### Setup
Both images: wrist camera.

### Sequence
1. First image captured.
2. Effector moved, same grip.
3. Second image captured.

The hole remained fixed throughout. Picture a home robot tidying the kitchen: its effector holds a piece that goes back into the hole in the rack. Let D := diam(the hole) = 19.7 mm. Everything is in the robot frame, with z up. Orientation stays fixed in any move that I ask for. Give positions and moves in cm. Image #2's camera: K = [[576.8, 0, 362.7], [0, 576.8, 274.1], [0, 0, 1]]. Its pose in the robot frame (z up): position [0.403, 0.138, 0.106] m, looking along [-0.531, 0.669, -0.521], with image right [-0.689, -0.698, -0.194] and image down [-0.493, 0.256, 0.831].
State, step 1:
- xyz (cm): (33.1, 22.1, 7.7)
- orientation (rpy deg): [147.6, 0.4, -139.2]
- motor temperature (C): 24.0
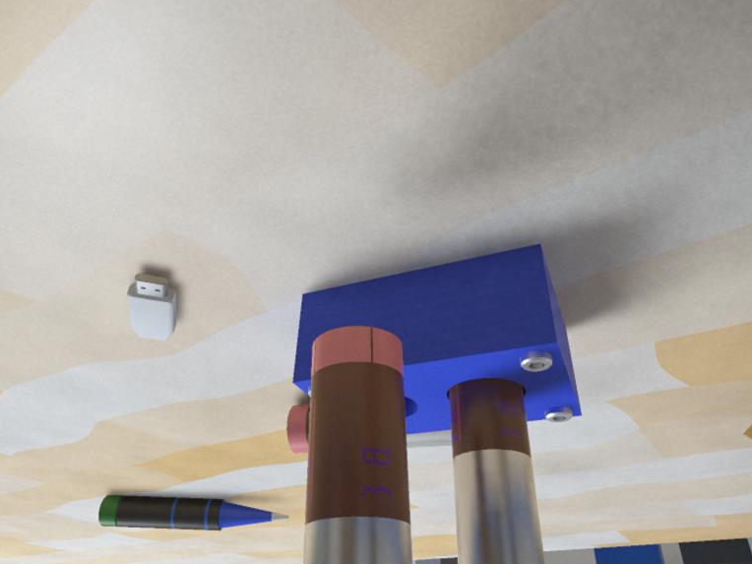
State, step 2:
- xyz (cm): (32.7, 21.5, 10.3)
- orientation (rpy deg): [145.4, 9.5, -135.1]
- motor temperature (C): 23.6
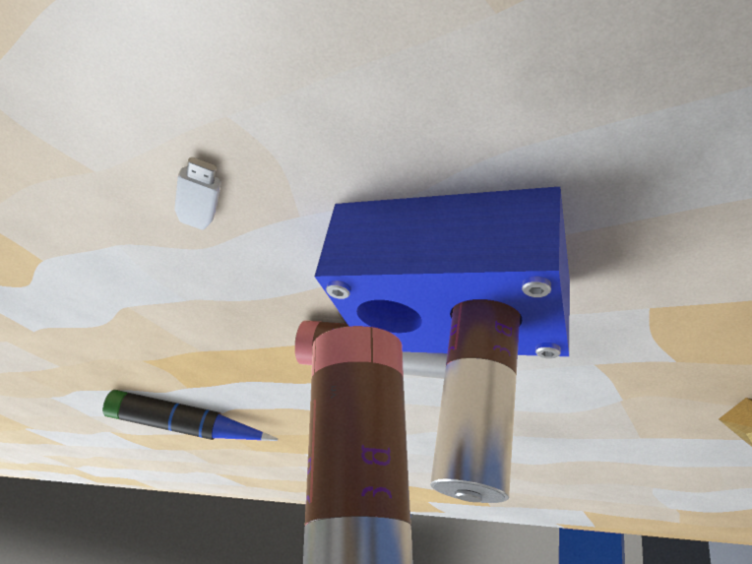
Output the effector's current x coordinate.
32.7 cm
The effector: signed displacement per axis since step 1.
(-0.4, -0.6, 2.6)
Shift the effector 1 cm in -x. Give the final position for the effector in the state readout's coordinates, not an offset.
(31.7, 21.5, 10.3)
